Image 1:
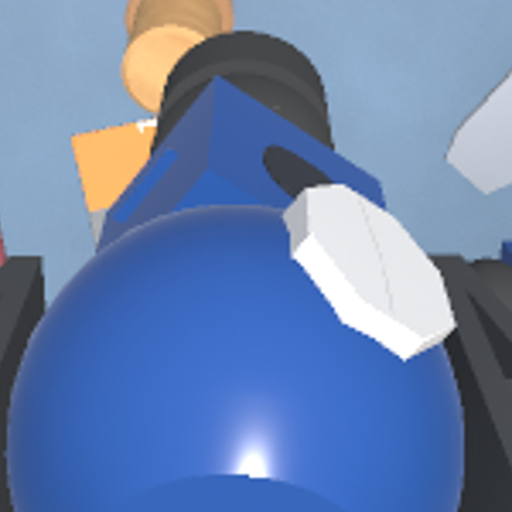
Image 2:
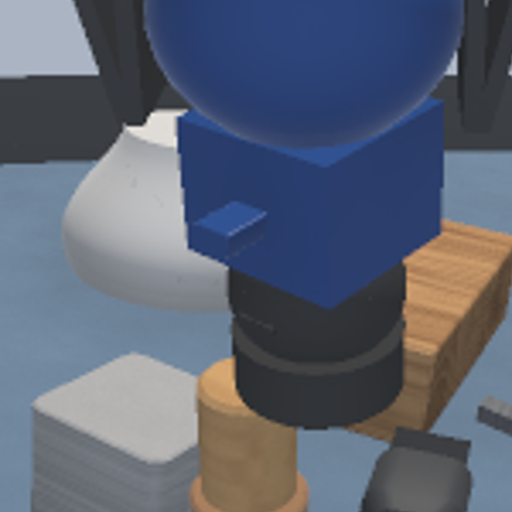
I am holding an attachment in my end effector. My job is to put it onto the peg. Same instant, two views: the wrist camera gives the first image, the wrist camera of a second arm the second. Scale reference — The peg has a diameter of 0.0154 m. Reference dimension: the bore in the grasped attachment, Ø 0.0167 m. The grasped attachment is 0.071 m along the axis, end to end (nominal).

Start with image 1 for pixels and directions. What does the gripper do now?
Move the attachment 11.4 mm left and 2.6 mm toward the camera. Then guide it straight on.
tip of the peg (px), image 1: (170, 74)
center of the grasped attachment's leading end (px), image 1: (244, 104)
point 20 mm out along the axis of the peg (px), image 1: (160, 142)
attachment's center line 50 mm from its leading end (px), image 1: (236, 368)
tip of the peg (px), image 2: (246, 380)
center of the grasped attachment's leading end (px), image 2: (319, 378)
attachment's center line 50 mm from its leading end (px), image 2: (307, 53)
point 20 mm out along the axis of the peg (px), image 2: (242, 263)
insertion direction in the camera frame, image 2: [0.08, 0.86, 0.50]
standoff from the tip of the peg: 3.3 mm
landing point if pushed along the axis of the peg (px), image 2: (319, 396)
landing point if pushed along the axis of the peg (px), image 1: (243, 94)
